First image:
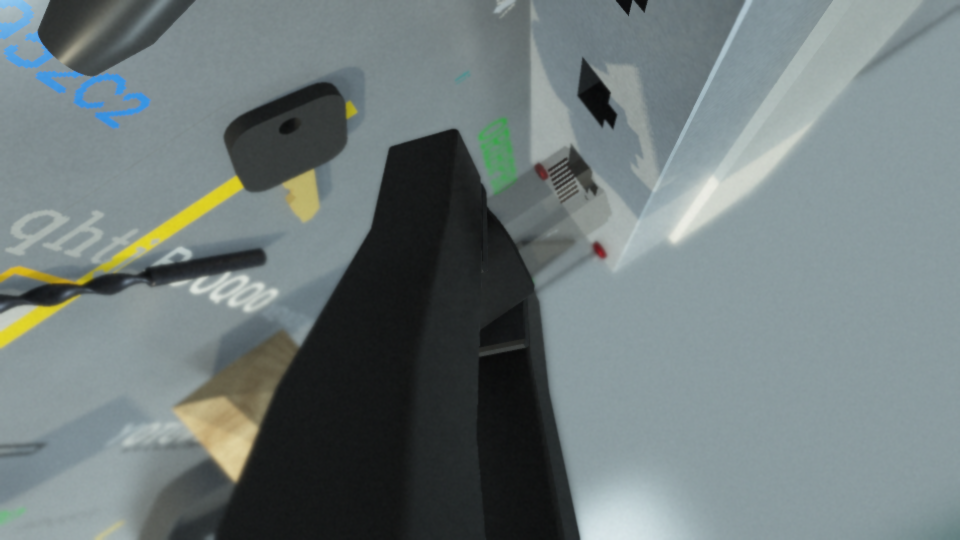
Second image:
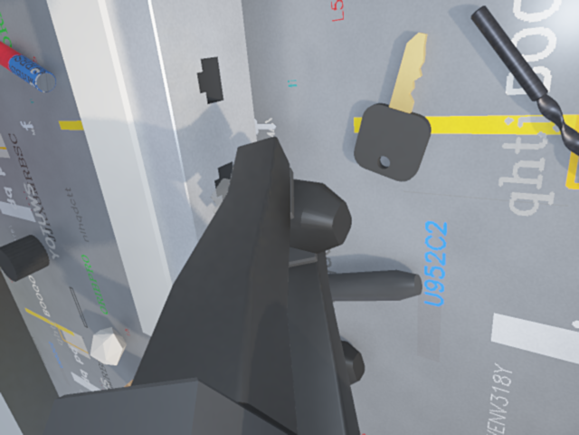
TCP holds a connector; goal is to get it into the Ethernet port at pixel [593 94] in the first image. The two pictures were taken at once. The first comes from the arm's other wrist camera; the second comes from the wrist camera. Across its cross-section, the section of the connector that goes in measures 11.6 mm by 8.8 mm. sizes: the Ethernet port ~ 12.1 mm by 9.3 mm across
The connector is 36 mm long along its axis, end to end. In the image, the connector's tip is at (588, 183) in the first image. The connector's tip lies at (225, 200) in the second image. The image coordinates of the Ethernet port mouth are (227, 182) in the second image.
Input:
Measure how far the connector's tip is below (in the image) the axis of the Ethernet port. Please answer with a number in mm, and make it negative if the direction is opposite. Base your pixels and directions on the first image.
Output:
11
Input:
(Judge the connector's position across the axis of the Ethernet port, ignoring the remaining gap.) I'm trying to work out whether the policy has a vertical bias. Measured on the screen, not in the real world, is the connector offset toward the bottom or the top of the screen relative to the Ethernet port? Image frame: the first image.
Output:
Bottom
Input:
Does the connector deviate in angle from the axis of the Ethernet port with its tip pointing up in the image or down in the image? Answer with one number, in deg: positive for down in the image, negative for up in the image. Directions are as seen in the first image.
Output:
-1
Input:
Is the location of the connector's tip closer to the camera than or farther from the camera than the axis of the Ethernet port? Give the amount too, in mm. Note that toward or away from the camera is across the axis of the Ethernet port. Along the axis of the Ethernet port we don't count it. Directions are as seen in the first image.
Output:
4 mm closer
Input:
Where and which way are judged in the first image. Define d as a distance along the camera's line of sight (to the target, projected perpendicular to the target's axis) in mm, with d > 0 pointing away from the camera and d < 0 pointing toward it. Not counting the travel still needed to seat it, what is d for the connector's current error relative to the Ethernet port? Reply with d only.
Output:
-4
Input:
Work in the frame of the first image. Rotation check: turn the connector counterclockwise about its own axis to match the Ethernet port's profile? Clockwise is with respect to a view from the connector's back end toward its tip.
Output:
no
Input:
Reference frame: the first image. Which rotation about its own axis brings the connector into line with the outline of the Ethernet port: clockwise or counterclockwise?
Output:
clockwise
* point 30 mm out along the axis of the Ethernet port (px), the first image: (427, 200)
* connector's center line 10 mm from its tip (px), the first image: (532, 221)
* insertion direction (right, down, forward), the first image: [0.83, -0.55, 0.07]
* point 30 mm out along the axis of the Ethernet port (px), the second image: (311, 196)
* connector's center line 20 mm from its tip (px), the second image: (284, 212)
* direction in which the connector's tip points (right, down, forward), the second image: [-0.83, -0.17, 0.53]
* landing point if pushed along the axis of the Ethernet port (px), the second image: (202, 196)
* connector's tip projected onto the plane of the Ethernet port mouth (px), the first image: (638, 150)
